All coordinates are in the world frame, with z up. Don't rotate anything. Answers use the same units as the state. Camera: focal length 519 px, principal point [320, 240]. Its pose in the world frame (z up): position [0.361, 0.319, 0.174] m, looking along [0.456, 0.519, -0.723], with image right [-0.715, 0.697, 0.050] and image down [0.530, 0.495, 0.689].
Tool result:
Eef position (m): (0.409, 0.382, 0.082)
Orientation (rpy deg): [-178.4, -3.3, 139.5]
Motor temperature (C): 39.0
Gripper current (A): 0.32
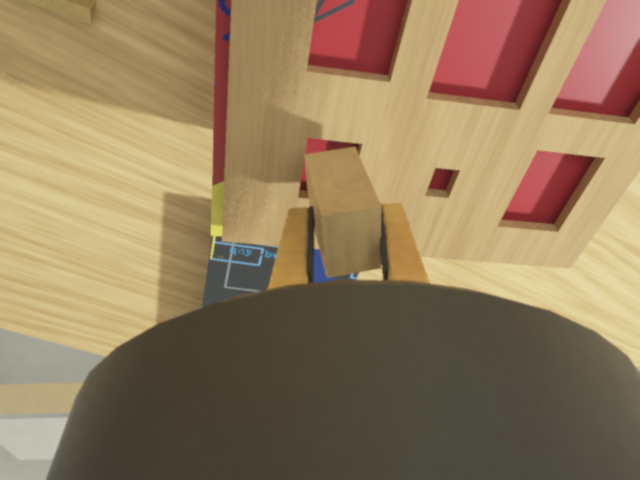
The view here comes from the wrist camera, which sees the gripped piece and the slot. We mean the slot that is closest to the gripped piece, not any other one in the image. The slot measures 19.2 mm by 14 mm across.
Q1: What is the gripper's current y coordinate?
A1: 0.382
